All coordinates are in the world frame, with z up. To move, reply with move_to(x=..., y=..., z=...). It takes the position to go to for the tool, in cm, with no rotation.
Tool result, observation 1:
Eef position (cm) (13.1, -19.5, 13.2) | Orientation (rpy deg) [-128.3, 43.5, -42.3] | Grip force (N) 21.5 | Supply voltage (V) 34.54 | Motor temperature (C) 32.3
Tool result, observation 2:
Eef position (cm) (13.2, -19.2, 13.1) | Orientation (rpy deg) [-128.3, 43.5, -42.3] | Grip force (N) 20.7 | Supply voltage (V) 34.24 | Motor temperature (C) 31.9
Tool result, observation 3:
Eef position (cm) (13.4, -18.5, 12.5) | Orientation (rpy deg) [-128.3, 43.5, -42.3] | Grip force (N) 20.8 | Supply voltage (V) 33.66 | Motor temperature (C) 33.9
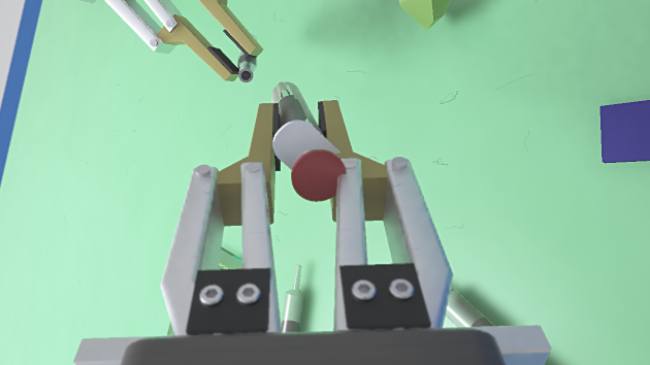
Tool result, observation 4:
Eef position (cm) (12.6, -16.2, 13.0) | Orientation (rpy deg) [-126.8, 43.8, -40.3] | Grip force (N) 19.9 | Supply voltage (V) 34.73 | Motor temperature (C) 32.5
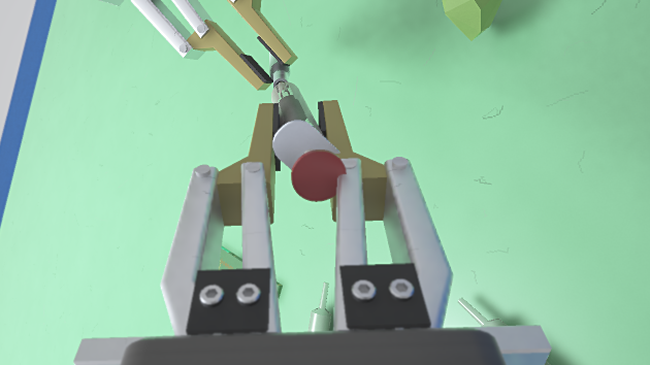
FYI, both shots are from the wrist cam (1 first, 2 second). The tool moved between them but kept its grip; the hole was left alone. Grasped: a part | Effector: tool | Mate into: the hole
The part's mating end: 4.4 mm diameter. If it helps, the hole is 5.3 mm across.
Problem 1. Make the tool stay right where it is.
move_to(x=12.6, y=-16.2, z=13.0)
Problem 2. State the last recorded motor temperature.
32.5 C
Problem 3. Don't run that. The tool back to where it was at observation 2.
move_to(x=13.2, y=-19.2, z=13.1)
